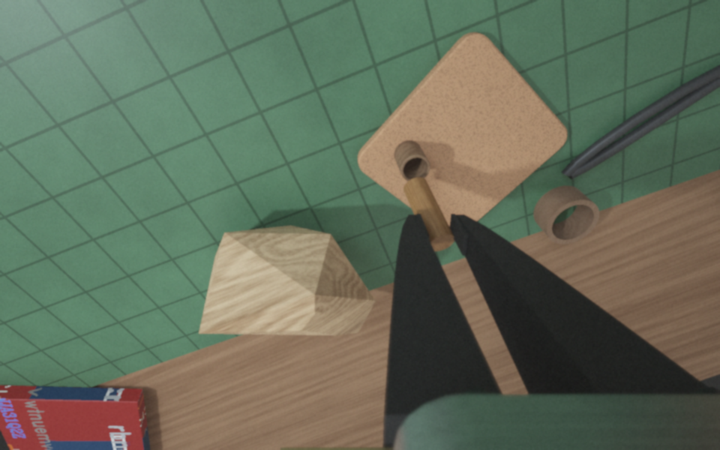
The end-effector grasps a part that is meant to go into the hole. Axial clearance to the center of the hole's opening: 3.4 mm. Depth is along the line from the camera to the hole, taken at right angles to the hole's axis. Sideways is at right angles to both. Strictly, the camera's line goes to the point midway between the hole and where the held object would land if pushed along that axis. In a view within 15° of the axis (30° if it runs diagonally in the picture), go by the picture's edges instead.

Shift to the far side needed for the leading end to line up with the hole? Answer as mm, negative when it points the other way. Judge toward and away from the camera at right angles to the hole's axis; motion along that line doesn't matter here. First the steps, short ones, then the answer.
Leading end at [415, 186], hole at [415, 169]
Gap along the axis ≈ 3.4 mm
Pushed straight in, it lands at [413, 182]
Its miss has a component of 11.4 px to the far side
Scale that way ≈ 1.73 px/mm
Offset = 11.4 / 1.73 = 6.6 mm
=> -6.6

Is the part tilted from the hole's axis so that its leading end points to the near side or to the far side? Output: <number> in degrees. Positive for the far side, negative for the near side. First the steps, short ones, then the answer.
If it were straight, the part would be seen about 32° from end-on
It's seen about 51° from end-on
Its rear end leans 51 - 32 = 19° to the far side, so its leading end points to the near side
=> -19

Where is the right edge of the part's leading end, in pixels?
[426, 180]

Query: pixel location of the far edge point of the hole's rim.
[420, 178]

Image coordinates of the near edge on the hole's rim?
[410, 159]

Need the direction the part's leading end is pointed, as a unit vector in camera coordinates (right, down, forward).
[-0.25, -0.77, 0.59]

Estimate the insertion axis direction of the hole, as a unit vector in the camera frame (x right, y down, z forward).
[-0.11, -0.56, 0.82]
